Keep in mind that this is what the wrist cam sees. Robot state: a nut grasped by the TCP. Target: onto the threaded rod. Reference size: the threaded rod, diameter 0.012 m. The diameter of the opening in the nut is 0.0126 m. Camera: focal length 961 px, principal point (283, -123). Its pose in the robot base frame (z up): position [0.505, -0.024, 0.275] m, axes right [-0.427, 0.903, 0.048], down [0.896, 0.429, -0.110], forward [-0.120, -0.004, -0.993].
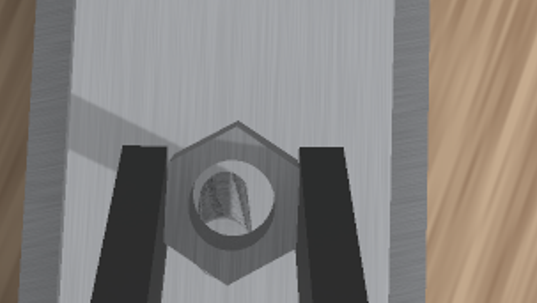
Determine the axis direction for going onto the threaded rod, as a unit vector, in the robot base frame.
[0.00, 0.00, -1.00]
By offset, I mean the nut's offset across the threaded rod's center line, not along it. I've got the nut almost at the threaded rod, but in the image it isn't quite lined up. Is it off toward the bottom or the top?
top
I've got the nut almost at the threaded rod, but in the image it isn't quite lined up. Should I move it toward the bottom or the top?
bottom
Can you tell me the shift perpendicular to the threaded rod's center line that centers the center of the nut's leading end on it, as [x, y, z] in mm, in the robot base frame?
[17.2, 5.6, 0.0]
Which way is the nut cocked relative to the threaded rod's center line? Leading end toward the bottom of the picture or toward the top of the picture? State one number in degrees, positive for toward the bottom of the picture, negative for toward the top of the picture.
+2.6
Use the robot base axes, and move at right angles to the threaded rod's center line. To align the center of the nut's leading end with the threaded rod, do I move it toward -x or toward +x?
+x
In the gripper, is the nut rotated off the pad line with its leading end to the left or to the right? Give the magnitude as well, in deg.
Right, 1.5°
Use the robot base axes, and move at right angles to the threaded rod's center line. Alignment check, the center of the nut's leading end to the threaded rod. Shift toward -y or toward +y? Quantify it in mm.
+y, 6 mm
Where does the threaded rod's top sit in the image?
(222, 247)
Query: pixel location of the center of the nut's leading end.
(233, 193)
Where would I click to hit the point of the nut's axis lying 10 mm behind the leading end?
(231, 205)
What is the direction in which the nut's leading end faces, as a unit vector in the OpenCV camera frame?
[-0.02, 0.16, 0.99]
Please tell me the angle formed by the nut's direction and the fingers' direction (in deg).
28.3°
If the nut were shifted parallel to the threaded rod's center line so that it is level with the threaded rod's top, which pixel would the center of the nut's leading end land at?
(234, 152)
